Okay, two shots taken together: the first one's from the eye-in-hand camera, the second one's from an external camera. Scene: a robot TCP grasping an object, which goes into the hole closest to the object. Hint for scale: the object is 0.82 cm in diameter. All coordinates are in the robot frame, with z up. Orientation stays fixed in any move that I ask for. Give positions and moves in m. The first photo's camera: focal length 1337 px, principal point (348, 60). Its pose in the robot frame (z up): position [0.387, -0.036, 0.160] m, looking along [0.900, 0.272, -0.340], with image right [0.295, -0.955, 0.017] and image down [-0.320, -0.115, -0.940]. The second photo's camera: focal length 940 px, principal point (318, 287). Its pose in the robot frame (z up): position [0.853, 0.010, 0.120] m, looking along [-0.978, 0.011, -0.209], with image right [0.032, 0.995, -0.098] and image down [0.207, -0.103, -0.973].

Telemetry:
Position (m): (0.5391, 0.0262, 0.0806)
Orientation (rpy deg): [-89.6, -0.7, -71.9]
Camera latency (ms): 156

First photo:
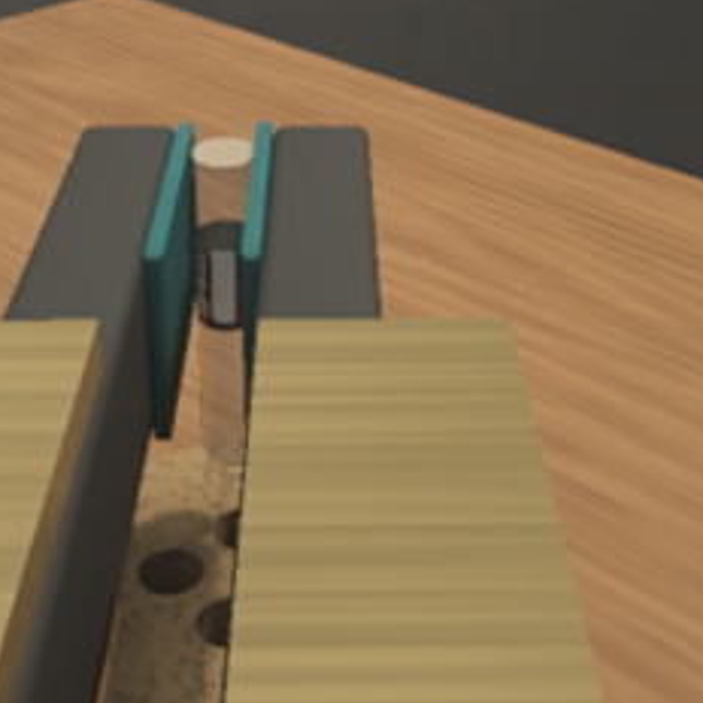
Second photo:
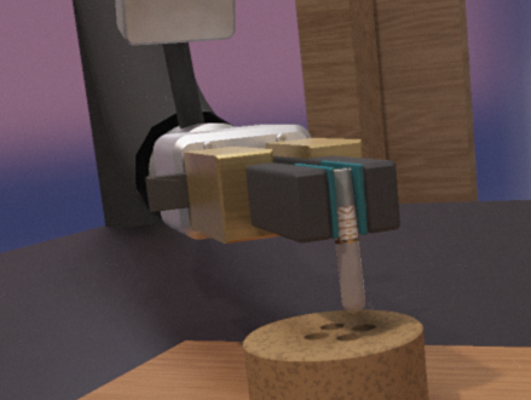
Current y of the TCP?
0.0262

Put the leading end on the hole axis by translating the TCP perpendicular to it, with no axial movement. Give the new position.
(0.5363, 0.0232, 0.0806)

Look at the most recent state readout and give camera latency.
156 ms
